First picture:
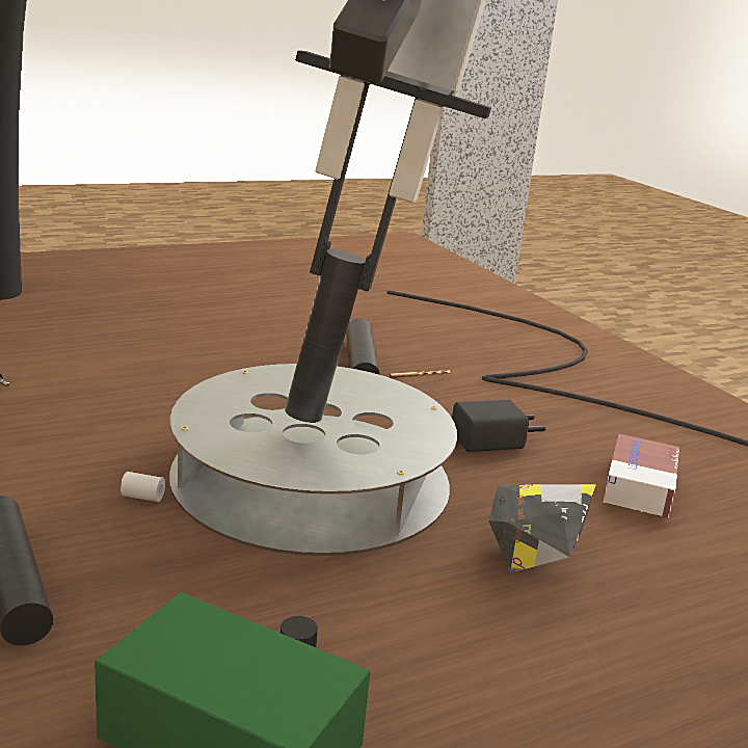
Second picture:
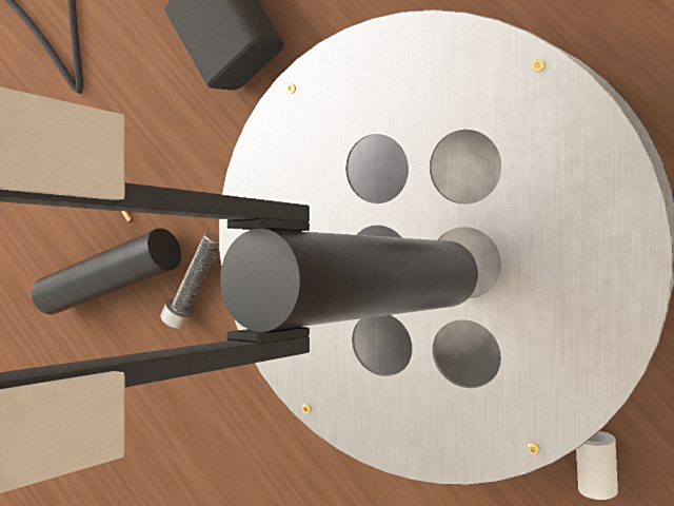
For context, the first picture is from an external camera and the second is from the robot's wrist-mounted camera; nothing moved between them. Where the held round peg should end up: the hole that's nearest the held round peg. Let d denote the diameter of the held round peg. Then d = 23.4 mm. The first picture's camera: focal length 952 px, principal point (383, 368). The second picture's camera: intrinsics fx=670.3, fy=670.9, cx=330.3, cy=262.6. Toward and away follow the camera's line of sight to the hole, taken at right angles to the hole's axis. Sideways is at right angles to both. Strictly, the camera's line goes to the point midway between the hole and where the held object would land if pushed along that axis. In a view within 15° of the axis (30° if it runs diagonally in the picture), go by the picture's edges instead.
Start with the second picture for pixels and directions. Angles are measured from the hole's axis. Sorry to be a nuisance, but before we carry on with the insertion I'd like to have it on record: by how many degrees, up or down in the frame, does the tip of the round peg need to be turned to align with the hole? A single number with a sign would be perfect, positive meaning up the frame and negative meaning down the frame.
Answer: +11°

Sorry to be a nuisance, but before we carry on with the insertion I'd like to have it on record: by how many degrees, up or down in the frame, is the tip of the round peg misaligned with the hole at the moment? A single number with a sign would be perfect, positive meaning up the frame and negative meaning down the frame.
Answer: -11°

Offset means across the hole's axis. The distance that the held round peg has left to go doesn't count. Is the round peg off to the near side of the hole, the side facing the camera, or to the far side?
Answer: far

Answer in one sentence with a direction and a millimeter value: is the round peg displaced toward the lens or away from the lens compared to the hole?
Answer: It is displaced 3.9 mm away from the lens.
